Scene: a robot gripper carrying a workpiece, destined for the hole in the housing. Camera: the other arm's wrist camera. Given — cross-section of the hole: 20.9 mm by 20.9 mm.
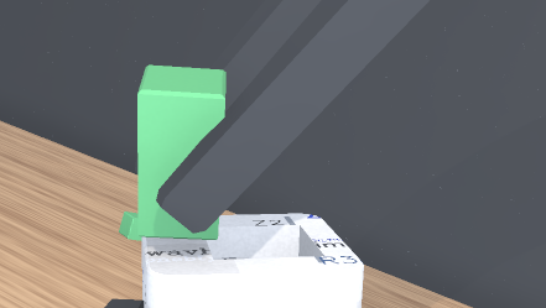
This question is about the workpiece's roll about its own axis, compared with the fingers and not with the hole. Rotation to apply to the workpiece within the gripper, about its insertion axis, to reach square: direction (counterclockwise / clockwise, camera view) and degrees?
counterclockwise, 15°

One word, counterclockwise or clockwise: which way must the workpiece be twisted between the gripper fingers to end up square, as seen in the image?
counterclockwise

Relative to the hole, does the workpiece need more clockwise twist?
No.

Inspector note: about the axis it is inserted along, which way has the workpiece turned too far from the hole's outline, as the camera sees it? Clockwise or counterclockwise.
clockwise

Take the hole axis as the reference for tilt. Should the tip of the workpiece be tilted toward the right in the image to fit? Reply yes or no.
yes

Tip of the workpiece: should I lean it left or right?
Right.

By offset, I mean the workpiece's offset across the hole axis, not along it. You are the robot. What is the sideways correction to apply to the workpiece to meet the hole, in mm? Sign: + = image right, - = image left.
+16 mm

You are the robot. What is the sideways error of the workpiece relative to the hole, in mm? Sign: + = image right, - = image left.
-16 mm

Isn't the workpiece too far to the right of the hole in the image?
No

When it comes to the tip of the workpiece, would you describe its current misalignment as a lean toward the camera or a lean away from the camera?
Away

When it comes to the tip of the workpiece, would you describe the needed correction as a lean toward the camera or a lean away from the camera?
Toward

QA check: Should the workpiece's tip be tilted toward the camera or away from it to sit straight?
The tip should be tilted 13° toward the camera.
